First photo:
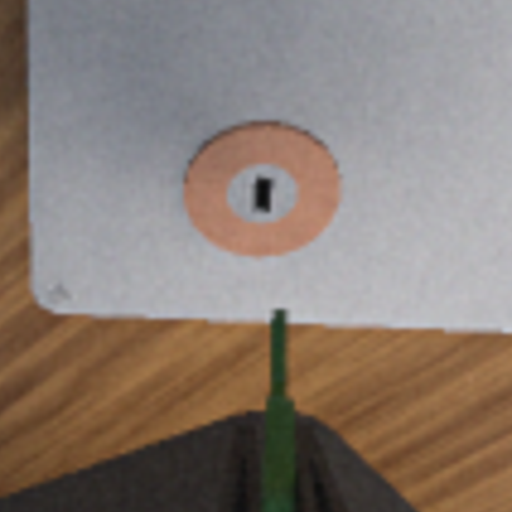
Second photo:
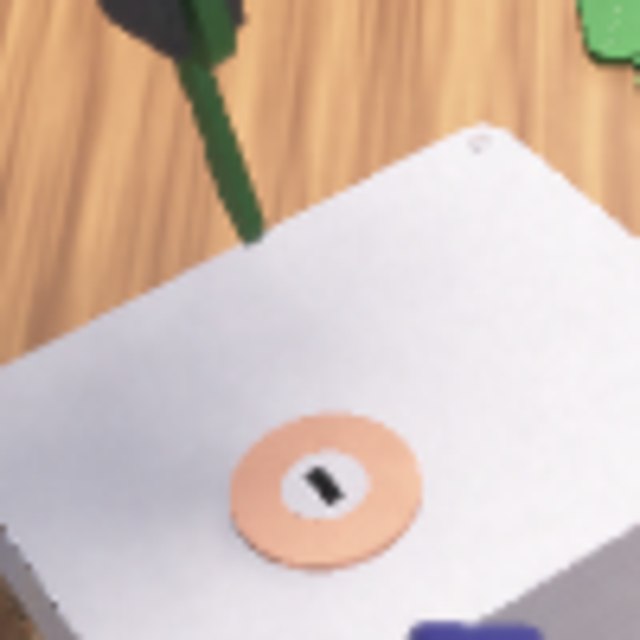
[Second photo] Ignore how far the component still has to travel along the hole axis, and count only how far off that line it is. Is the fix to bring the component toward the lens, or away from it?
Toward the lens, 7 mm.

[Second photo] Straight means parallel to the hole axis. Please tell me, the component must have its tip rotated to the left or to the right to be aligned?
To the left.

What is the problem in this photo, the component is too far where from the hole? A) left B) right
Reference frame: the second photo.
A

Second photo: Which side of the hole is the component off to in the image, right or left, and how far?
Left, 3 mm
